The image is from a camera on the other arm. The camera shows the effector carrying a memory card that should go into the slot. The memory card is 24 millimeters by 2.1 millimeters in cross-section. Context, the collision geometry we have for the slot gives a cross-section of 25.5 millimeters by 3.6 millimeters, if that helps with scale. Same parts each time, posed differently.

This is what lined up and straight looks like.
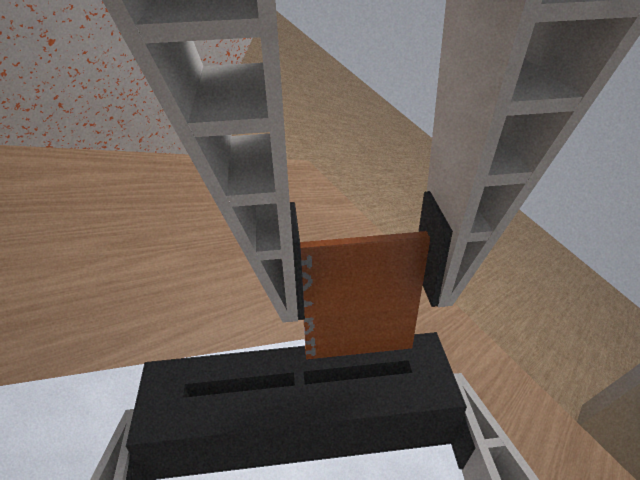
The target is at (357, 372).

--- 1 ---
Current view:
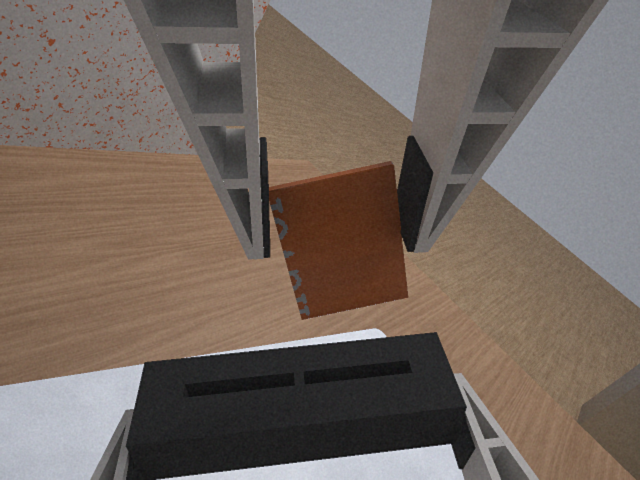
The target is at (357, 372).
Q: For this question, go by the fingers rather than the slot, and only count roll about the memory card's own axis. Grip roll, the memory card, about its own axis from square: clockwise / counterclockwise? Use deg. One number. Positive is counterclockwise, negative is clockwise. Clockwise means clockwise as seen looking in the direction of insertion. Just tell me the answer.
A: -1

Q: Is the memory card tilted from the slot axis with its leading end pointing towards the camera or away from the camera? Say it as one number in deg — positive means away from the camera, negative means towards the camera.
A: -6

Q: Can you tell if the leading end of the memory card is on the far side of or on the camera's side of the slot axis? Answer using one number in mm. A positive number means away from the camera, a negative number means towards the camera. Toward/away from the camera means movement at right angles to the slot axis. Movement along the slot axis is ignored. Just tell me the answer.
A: 5.0

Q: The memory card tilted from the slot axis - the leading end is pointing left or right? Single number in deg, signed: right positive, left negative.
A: 10

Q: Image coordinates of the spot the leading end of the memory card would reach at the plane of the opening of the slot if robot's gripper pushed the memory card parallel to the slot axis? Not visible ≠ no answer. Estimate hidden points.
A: (352, 354)

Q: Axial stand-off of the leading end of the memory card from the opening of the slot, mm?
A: 17.0 mm

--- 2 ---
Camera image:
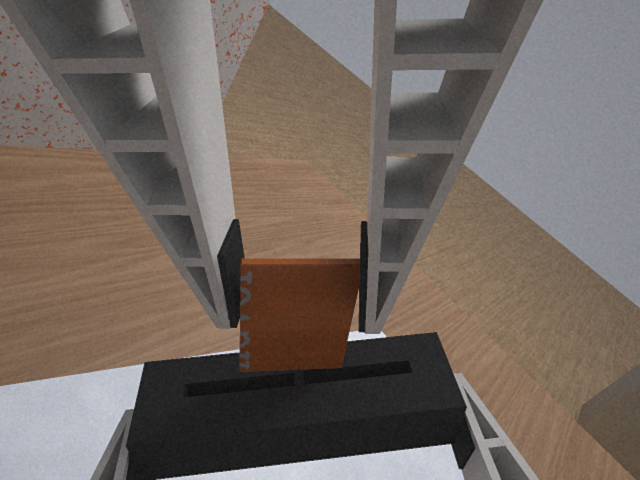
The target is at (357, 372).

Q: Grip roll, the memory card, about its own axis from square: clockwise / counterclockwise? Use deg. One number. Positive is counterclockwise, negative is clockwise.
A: 12

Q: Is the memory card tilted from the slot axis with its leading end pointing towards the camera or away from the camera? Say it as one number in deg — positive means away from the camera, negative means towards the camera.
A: -2

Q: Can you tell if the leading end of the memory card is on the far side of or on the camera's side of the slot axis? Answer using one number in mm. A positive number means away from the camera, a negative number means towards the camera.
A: 0.6

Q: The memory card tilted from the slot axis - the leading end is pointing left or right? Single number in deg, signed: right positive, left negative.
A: -8

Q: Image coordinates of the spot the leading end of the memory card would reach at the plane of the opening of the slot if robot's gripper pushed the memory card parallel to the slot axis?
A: (291, 371)

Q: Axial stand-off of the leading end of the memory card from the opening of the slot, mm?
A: 1.8 mm

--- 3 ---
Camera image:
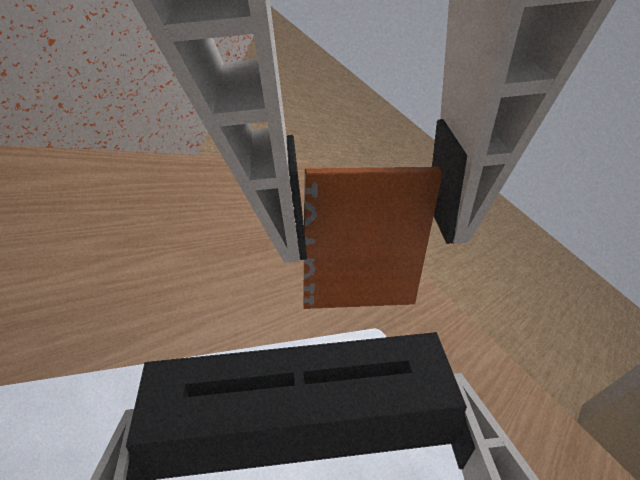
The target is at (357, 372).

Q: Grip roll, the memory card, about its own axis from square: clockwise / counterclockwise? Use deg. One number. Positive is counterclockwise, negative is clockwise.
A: 0

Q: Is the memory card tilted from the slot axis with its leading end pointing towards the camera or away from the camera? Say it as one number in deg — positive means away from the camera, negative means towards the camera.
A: -3

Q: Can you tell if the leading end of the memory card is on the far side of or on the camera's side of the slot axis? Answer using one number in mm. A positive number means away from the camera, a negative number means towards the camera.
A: 3.0

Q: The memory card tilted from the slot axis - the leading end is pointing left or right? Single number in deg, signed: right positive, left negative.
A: -3

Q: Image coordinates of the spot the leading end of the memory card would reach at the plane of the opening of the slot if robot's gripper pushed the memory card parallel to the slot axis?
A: (356, 361)

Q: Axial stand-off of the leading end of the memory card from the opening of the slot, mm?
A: 20.0 mm
